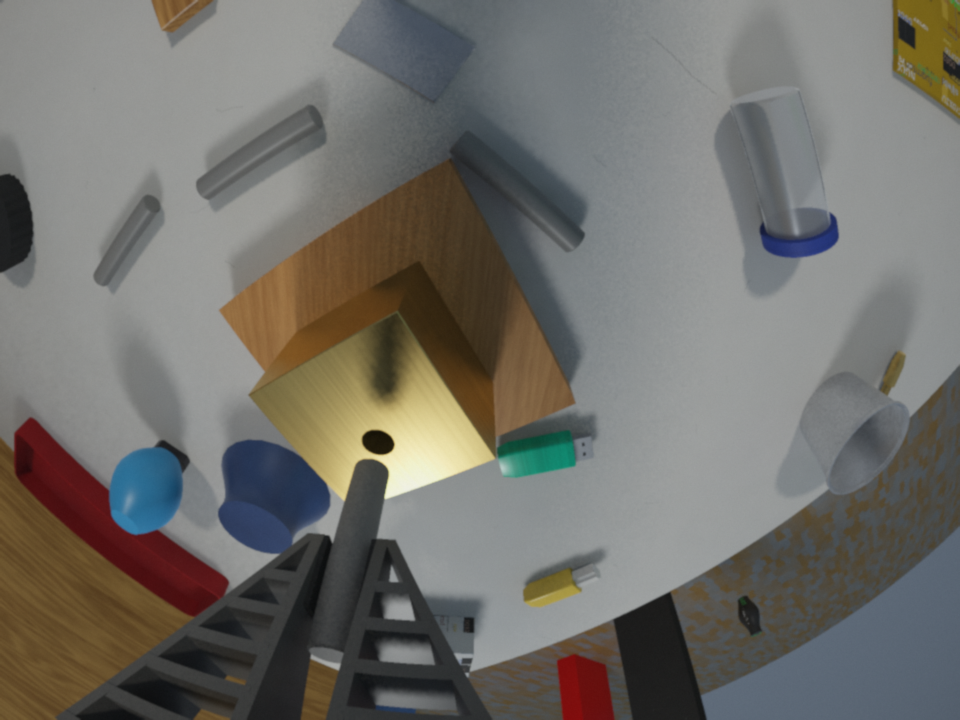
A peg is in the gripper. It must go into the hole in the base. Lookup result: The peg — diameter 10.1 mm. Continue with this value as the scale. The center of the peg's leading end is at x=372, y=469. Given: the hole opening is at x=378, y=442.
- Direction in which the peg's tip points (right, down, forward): [-0.01, -0.51, 0.86]
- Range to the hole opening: 13.5 cm
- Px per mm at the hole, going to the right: 3.3
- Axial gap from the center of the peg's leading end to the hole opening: 13.0 mm
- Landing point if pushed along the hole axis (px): x=380, y=440

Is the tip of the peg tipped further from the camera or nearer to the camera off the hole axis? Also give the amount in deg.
1° nearer

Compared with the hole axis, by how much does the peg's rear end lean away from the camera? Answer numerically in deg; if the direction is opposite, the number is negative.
1

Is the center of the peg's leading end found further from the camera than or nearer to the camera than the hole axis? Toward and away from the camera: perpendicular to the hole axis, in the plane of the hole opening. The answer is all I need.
Nearer

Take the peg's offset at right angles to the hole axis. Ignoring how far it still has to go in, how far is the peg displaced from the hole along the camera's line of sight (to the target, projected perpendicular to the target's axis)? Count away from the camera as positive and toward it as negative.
-1.3 mm

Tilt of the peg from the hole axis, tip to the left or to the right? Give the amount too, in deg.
1° left
